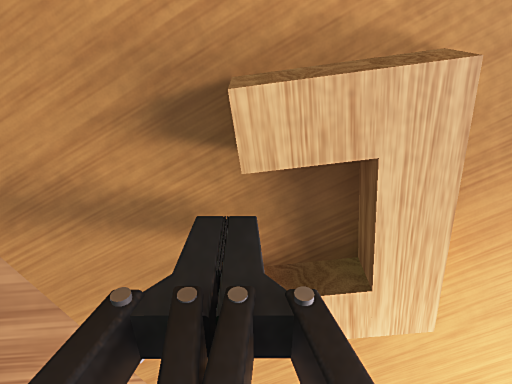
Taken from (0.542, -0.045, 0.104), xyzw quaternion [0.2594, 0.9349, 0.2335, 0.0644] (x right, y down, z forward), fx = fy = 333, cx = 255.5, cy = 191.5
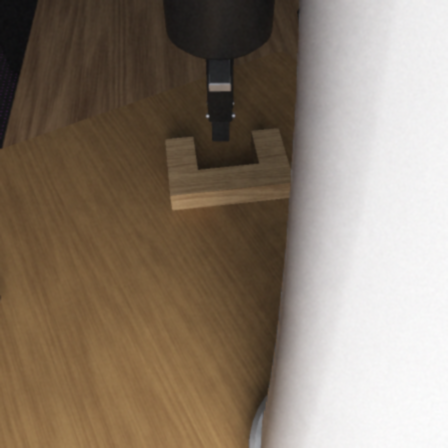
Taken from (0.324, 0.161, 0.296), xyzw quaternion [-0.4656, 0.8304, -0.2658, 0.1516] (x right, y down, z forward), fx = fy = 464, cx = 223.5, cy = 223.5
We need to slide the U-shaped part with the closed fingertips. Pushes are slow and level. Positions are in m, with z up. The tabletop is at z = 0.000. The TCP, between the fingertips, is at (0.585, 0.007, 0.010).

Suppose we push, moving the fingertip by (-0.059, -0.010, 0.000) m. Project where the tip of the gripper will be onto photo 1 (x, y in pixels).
(378, 122)

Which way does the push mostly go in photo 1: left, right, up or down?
right

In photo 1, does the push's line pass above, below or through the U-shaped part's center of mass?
Above it

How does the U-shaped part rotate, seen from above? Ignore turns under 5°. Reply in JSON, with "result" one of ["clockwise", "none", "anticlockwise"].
{"result": "clockwise"}

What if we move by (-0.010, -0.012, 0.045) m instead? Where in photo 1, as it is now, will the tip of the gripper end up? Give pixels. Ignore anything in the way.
(218, 300)
